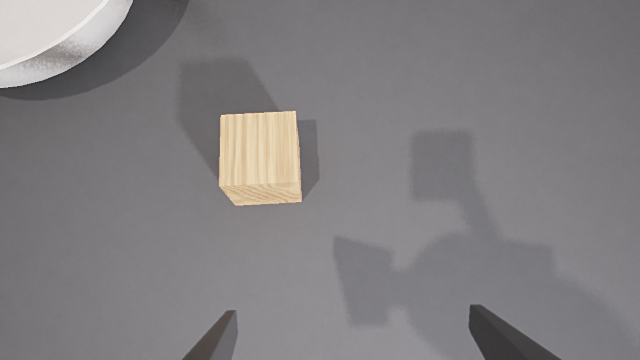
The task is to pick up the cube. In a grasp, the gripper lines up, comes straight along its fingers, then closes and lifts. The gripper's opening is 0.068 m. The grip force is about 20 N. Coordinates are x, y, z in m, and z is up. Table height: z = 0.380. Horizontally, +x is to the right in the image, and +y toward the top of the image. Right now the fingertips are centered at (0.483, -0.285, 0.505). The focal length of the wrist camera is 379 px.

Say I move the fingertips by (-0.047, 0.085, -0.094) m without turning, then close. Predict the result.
It's held firmly, and lifts cleanly.

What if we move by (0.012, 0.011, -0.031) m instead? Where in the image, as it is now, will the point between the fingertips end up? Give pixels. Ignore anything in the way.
(376, 286)

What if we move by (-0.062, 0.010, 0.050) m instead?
(22, 268)

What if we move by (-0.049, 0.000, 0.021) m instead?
(155, 321)
